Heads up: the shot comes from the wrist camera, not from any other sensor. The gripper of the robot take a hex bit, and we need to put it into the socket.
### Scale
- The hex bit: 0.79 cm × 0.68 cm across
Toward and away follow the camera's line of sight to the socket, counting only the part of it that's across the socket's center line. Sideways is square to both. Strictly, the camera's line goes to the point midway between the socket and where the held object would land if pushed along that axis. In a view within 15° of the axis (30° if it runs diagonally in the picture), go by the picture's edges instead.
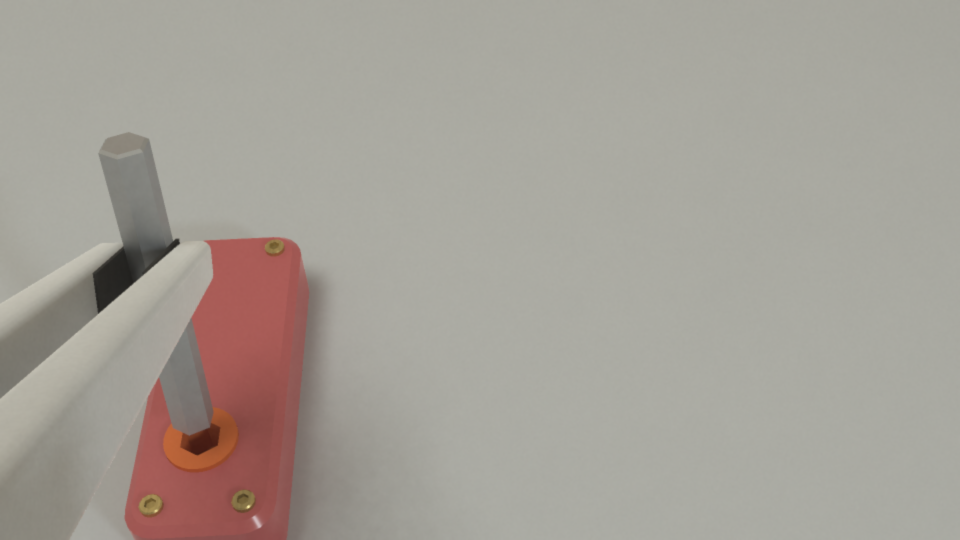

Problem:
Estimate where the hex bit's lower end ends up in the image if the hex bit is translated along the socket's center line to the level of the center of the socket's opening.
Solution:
[200, 437]

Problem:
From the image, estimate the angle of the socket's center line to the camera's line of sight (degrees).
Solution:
36 degrees

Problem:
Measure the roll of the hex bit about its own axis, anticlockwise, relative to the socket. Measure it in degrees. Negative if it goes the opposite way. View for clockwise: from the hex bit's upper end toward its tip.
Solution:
-1

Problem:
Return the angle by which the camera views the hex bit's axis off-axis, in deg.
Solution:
47 degrees

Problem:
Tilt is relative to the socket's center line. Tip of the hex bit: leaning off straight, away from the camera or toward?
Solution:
Toward

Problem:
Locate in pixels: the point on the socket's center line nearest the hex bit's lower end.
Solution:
[193, 421]

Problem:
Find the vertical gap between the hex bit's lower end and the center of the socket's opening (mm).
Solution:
5.4 mm

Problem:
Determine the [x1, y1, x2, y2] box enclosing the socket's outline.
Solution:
[180, 420, 220, 454]

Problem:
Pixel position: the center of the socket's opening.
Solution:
[200, 437]

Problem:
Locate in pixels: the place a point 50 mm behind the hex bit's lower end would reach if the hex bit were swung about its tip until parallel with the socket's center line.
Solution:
[119, 237]

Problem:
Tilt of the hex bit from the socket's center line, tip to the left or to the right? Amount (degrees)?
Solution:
Left, 5 degrees

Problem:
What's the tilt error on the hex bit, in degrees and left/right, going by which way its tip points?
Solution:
5° left

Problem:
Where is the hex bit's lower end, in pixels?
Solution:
[193, 421]
